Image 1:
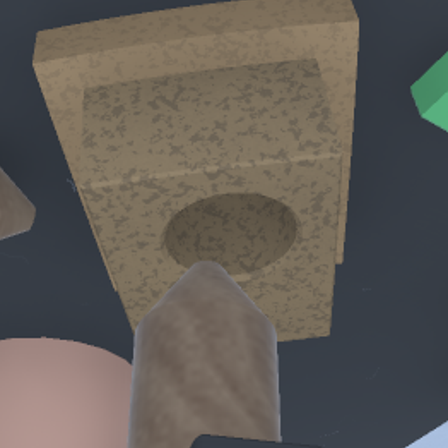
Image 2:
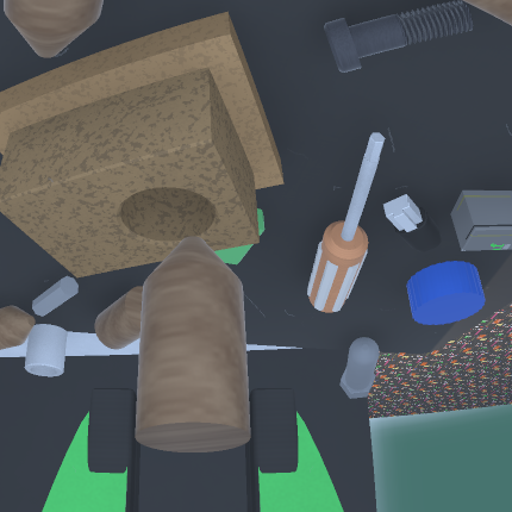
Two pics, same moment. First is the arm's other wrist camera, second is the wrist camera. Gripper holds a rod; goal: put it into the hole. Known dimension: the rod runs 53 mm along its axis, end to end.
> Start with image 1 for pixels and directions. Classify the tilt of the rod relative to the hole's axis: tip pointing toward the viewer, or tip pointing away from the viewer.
Away

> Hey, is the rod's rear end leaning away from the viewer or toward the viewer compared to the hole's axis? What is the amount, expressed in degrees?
2° toward

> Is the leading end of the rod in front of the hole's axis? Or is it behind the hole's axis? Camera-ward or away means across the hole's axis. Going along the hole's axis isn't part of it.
In front

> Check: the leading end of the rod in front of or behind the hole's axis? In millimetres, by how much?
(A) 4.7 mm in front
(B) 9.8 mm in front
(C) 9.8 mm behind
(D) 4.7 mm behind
B

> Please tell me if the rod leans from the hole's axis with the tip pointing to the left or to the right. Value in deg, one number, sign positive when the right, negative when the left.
+5

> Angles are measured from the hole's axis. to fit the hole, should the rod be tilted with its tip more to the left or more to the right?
left

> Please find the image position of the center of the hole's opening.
[231, 241]

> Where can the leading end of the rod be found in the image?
[206, 270]

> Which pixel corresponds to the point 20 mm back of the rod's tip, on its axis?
[205, 362]

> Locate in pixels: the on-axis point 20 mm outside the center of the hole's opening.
[241, 321]

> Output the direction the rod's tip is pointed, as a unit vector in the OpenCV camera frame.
[0.00, -0.86, 0.50]

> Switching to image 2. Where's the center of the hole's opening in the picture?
[167, 219]

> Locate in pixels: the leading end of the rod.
[192, 243]

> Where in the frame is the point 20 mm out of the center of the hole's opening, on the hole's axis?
[166, 278]

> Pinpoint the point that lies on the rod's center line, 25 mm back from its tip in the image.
[192, 325]

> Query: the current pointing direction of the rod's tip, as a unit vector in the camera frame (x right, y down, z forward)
[0.00, -0.86, 0.50]

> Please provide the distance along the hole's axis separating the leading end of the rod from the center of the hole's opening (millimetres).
14.0

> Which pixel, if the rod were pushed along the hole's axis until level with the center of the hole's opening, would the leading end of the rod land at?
[192, 201]

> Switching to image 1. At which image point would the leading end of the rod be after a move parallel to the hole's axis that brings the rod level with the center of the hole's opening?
[201, 214]
